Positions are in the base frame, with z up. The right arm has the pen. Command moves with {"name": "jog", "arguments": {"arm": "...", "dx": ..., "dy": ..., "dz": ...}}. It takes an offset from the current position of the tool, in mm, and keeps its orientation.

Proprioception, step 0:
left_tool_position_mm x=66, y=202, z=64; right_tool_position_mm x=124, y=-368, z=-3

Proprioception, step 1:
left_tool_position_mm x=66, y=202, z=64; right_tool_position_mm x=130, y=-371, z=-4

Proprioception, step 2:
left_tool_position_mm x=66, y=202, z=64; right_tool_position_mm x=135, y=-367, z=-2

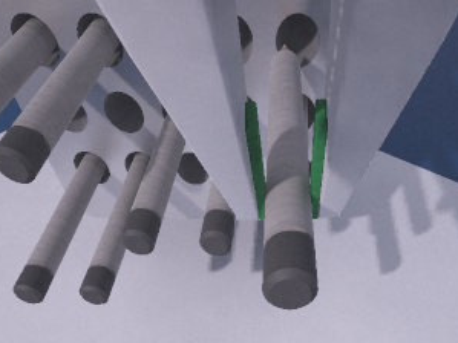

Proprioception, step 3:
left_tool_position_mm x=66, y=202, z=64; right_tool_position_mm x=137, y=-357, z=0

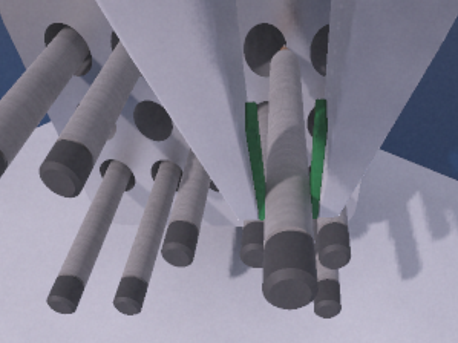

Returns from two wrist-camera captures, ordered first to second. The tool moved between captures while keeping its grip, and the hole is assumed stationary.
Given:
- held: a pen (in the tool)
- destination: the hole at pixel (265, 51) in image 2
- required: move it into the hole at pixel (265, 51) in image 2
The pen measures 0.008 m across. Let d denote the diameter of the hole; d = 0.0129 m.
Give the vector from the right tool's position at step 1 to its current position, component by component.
x=7, y=14, z=4
